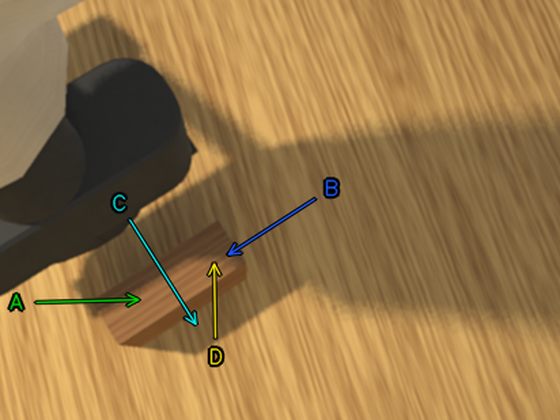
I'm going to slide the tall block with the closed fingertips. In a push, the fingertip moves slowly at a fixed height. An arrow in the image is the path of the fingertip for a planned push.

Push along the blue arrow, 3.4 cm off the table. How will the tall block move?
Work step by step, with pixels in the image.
The push goes from [314, 198] to [228, 254].
In the image, it goes mostly left.
The center of mass is at [176, 288].
The push's line passes through the center of mass.
Pushing left, through the center of mass, slides it with almost no turn.
Answer: It slides along with almost no turn.
